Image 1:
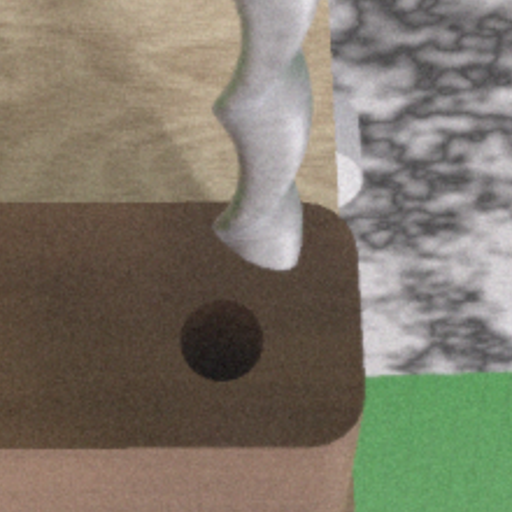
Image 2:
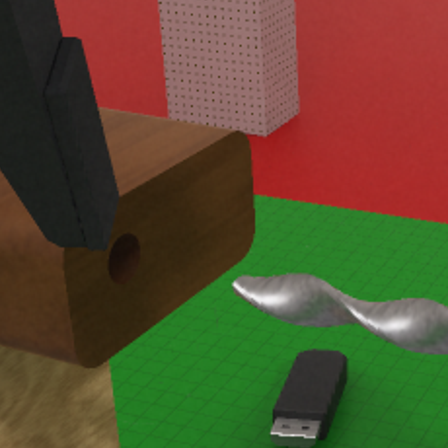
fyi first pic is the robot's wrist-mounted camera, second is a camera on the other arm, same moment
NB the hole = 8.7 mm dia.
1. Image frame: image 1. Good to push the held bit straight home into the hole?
Not yet. Shift the held bit 3 mm left and 2 mm away from the camera. Then push it straight in.
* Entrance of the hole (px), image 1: (221, 339)
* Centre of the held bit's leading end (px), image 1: (256, 243)
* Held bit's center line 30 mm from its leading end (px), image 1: (263, 62)
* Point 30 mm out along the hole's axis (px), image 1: (221, 202)
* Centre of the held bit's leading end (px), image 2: (245, 286)
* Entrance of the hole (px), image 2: (124, 258)
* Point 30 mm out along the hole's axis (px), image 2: (282, 293)
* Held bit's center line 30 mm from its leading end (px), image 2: (422, 325)
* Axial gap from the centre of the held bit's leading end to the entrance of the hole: 25 mm
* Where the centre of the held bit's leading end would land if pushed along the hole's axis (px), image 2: (111, 257)
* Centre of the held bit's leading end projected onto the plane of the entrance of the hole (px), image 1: (252, 355)
